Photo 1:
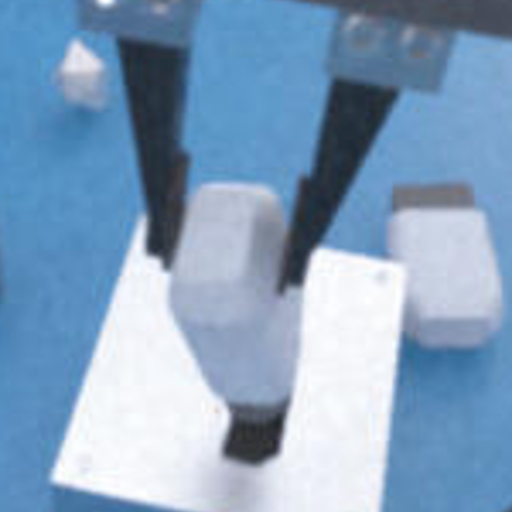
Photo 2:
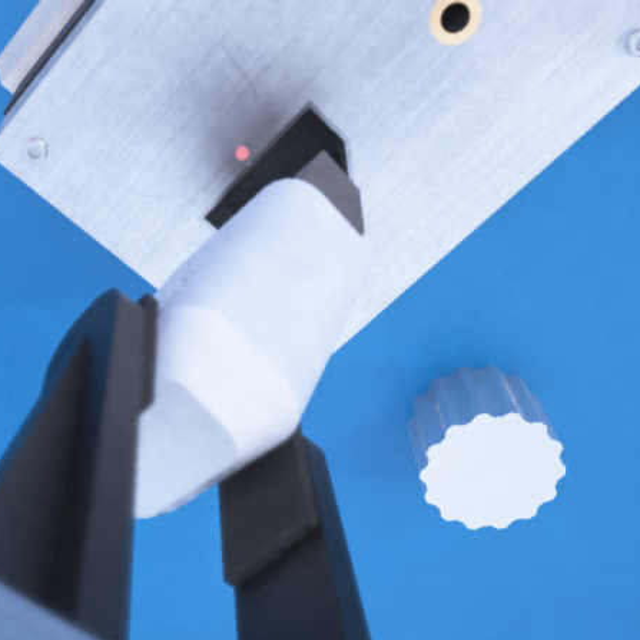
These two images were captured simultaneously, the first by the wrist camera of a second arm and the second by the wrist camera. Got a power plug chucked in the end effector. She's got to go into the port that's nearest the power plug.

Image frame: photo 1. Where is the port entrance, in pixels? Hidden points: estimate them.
(258, 419)
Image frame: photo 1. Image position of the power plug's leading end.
(268, 370)
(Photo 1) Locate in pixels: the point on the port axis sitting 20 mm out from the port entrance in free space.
(270, 362)
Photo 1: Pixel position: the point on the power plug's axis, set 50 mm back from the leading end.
(222, 248)
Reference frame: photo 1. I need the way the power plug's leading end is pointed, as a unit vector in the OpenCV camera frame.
[0.23, 0.49, 0.84]
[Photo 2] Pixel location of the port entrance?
(283, 190)
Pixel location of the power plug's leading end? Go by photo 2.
(295, 232)
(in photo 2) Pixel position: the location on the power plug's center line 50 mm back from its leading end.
(166, 425)
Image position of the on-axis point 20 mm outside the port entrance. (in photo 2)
(296, 241)
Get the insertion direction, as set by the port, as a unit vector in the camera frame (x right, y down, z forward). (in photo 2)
[0.00, -0.56, 0.83]
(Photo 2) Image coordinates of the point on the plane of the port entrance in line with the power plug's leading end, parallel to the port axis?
(284, 190)
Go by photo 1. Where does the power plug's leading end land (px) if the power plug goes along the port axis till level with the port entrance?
(258, 418)
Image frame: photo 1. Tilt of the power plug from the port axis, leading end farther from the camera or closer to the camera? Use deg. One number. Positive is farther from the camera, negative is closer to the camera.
16
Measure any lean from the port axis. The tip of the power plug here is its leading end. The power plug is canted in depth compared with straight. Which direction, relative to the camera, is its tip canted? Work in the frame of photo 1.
Away from the camera
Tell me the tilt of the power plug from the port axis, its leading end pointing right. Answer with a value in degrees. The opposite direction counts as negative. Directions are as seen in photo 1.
14
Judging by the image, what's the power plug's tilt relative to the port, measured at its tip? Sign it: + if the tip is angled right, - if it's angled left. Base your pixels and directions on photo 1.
14°
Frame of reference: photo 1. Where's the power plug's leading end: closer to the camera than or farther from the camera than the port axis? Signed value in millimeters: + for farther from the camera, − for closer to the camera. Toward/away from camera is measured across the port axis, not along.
0.2
